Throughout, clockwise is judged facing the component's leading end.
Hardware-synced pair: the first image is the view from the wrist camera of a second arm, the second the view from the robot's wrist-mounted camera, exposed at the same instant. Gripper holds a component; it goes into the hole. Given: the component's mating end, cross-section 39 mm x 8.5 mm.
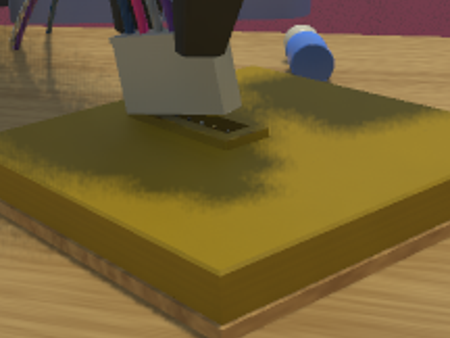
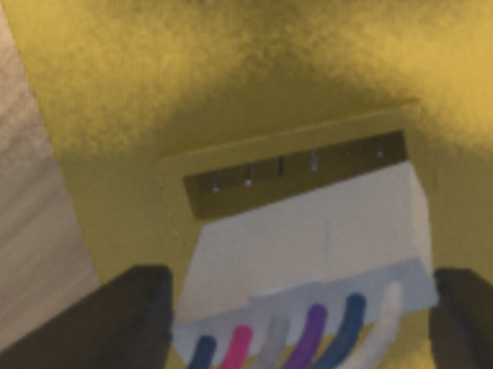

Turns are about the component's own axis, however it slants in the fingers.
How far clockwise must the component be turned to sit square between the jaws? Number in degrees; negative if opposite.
-24
